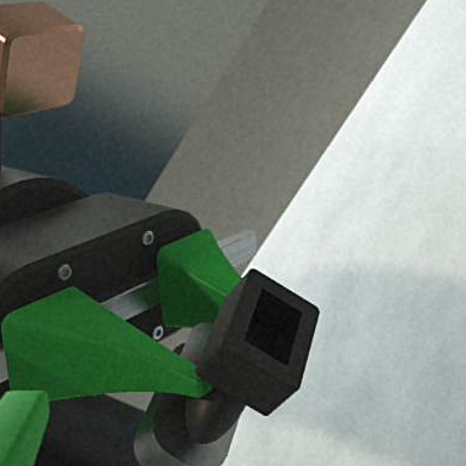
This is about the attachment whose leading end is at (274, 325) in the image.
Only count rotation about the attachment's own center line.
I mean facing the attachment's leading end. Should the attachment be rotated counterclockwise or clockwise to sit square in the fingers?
clockwise
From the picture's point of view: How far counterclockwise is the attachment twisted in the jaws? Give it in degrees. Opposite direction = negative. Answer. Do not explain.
30.9
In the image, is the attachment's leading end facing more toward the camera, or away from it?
toward
